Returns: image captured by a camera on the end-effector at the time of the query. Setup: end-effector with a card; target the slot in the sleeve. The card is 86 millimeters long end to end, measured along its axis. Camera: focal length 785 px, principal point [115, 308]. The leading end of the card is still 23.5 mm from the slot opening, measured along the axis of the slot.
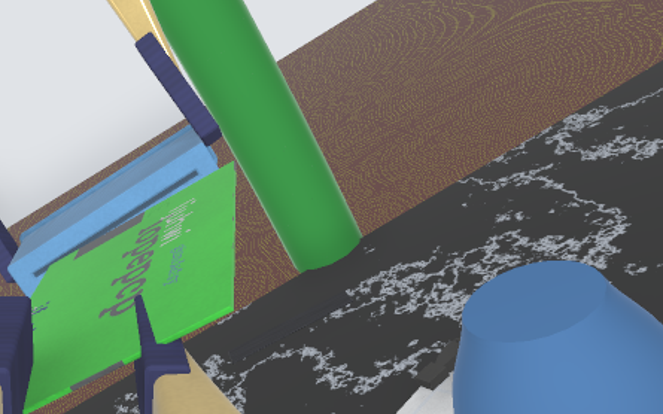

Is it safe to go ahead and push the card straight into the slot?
Not yet. Swing the card's rear end 7 degrees right and 5 degrees up in the image, pivoting on its tip. Move the card 7 mm left and 8 mm down in the image. Then push it straight in.

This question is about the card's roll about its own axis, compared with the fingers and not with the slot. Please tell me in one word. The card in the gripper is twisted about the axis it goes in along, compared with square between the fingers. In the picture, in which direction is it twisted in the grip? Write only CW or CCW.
CCW

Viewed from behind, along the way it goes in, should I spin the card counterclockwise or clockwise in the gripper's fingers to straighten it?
clockwise
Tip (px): [139, 216]
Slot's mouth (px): [113, 225]
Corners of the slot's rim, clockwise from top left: [35, 272], [193, 172], [196, 176], [38, 276]
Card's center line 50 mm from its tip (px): [108, 294]
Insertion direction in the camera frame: [0.02, -0.33, 0.95]
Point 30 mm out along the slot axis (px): [110, 253]
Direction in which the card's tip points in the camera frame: [0.14, -0.41, 0.90]
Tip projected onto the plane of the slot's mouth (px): [138, 198]
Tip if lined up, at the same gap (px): [111, 246]
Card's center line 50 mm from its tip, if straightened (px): [140, 273]
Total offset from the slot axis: 10 mm
